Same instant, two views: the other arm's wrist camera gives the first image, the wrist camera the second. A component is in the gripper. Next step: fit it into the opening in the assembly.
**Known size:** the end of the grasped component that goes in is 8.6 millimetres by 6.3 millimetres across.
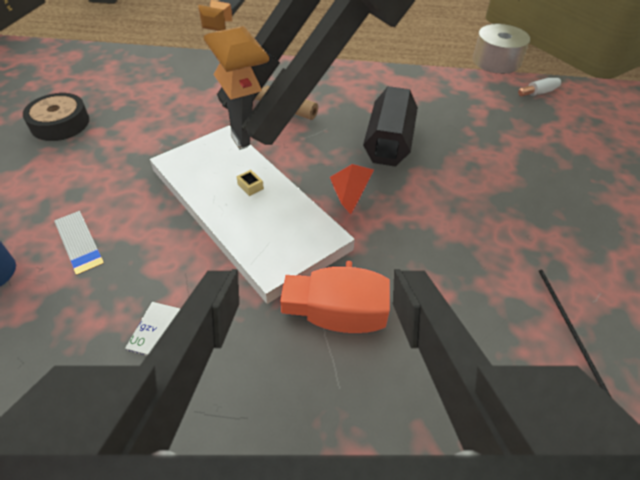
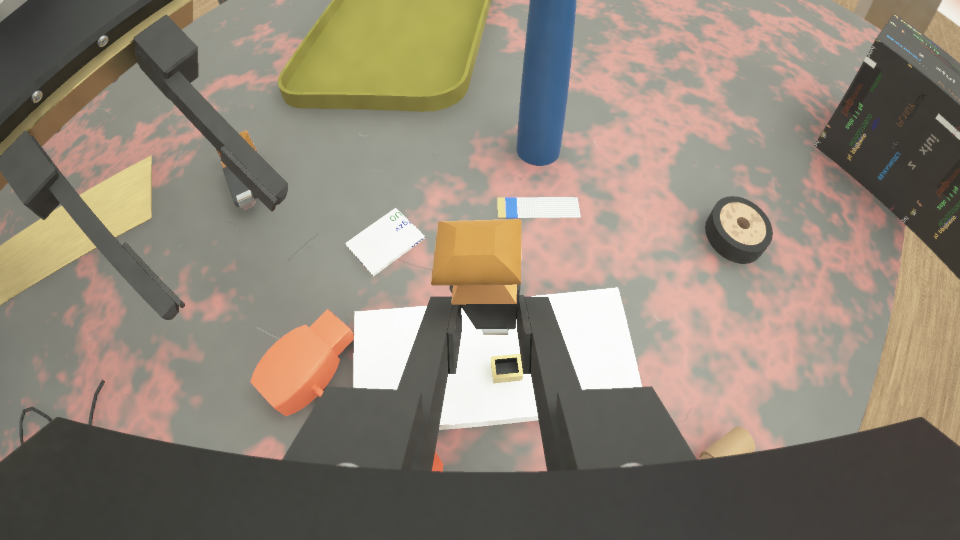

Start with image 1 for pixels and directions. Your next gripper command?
Tilt the component's rear end 4 deg left and 5 deg away from the camera, pivoting on its bottom. Turn it 9 deg counterclockwise, as seen from its rear end. Move the component 2 mm right and 5 mm away from the camera. Then guide it straight in.
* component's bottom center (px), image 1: (240, 145)
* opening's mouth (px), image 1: (249, 178)
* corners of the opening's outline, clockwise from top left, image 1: (239, 176), (250, 171), (259, 180), (249, 185)
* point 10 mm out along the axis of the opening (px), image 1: (247, 163)
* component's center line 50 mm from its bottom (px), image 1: (236, 51)
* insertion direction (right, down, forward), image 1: [-0.01, 0.65, 0.76]
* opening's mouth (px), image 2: (506, 366)
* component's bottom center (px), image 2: (497, 329)
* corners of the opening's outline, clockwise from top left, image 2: (494, 359), (516, 357), (519, 372), (496, 374)
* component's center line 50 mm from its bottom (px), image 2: (478, 254)
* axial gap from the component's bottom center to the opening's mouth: 26 mm
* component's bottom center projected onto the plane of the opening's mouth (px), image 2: (496, 356)
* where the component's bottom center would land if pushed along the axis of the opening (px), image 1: (246, 185)
